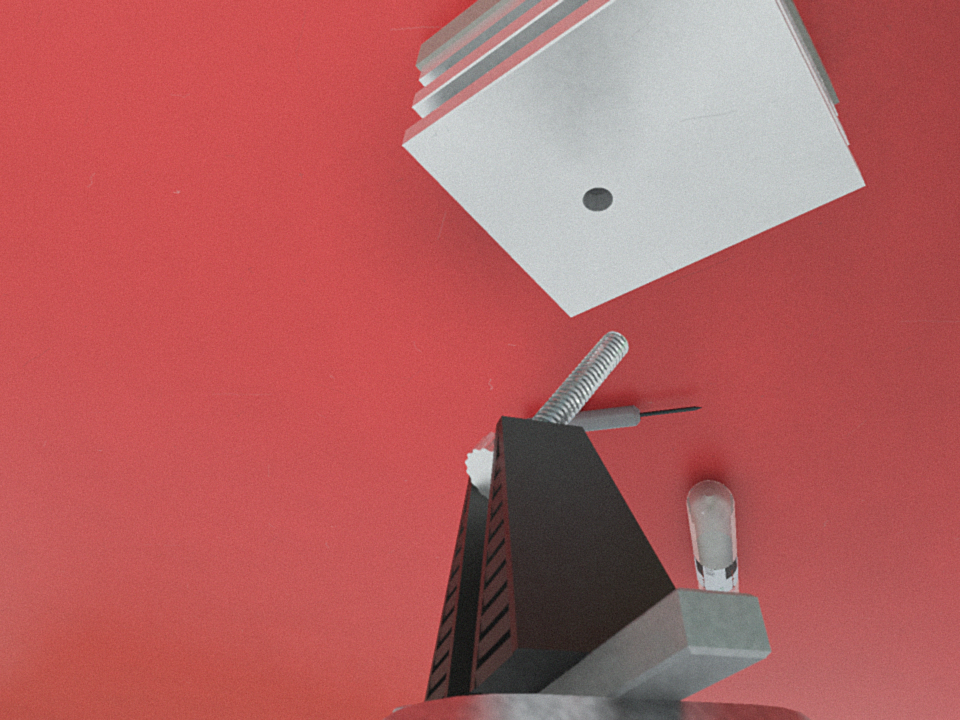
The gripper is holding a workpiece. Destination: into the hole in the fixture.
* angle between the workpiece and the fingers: 37°
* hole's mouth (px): (597, 199)
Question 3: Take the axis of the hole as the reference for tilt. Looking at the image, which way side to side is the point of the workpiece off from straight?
Right
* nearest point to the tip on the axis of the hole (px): (600, 315)
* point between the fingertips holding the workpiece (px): (523, 450)
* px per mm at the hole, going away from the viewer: 3.4
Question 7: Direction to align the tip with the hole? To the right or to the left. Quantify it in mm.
3.1 mm left
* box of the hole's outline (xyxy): [582, 187, 613, 211]
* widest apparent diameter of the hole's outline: 31 px
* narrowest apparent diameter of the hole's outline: 24 px
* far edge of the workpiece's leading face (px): (615, 353)
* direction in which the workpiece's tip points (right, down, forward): [0.56, -0.55, 0.62]
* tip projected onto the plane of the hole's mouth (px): (612, 227)
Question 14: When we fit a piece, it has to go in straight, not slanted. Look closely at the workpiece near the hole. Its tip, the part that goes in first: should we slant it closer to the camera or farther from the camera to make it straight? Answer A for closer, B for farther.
A
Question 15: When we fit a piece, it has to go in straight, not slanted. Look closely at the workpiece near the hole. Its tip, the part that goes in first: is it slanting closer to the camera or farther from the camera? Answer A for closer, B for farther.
B
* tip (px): (616, 342)
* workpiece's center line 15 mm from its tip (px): (582, 383)
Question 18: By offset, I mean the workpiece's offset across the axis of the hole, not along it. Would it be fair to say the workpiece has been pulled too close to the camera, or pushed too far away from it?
pushed
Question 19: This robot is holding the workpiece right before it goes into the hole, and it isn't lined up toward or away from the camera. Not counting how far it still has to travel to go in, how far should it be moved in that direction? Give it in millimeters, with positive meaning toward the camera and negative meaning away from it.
+8.7 mm
